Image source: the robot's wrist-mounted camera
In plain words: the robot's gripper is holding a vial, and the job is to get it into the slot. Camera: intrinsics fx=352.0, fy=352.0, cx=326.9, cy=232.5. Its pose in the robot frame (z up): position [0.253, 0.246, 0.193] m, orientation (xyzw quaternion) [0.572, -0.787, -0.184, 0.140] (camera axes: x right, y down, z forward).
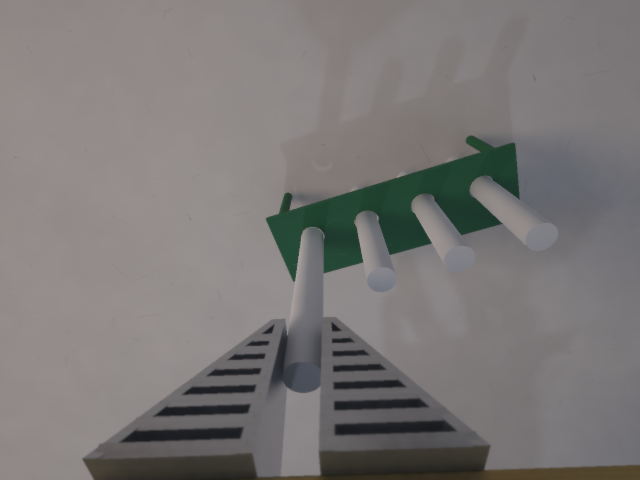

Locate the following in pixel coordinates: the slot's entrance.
(312, 237)
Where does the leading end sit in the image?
(312, 236)
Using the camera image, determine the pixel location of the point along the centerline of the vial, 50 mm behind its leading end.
(308, 293)
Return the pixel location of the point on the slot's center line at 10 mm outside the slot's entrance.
(311, 247)
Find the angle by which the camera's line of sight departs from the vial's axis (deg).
24°
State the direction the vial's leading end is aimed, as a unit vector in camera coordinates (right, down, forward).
[-0.01, -0.40, 0.92]
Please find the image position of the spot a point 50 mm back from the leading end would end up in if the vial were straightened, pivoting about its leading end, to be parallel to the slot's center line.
(308, 300)
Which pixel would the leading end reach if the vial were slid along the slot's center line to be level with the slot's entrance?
(312, 236)
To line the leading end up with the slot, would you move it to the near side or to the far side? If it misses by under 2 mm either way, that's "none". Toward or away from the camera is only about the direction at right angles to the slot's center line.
none
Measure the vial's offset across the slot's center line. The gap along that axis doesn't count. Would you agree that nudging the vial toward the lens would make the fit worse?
Yes
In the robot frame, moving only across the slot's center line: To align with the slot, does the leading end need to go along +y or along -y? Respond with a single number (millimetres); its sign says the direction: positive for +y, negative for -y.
0.3
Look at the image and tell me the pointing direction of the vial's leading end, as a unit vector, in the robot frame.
[-0.05, 0.02, -1.00]
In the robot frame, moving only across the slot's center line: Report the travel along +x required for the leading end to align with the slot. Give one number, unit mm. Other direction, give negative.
-0.9
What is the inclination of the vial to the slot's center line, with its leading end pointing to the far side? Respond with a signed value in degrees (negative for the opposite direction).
3
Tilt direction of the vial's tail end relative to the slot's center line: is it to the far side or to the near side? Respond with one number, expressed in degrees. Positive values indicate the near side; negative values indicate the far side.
3
